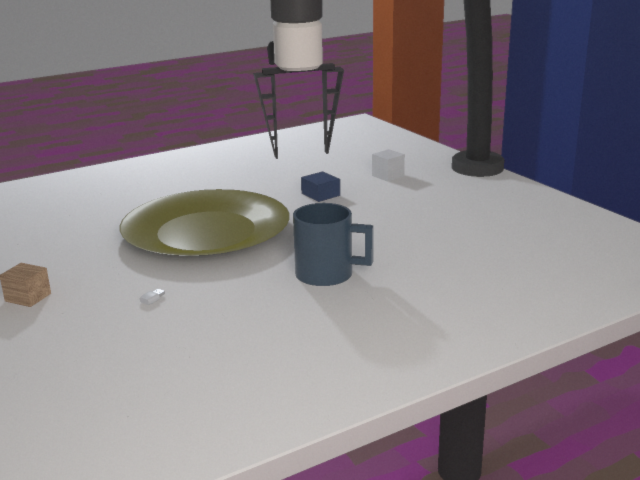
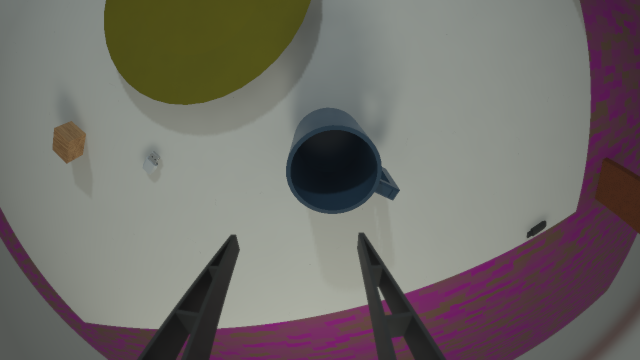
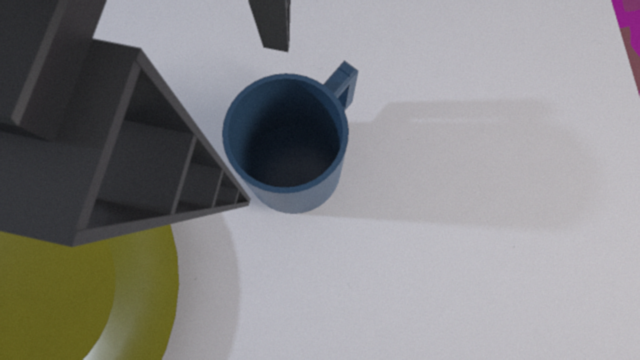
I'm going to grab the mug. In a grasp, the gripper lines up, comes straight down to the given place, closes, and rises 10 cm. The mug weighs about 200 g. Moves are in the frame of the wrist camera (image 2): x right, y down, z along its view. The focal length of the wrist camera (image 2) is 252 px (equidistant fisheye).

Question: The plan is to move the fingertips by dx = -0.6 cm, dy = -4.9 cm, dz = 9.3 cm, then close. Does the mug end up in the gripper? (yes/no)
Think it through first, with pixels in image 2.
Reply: Open fingertips: (265, 159) and (335, 158)
Their height above the table: 6.0 cm
Way in: clear.
The fingers overlap it by 2.4 cm from their tips.
Width at the pads: 0.4 cm
Once gripped, the pads press on it head-on.
Weight: about 200 g
Center of mass: (336, 155), 4.1 cm horizontally from the middle of where it's gripped
The pads can hold that.
Answer: yes

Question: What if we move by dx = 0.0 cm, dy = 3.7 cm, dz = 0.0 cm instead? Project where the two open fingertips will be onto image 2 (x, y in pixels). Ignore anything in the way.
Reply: (243, 306) and (355, 306)

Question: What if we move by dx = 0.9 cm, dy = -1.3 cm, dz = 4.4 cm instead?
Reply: (271, 208) and (362, 206)
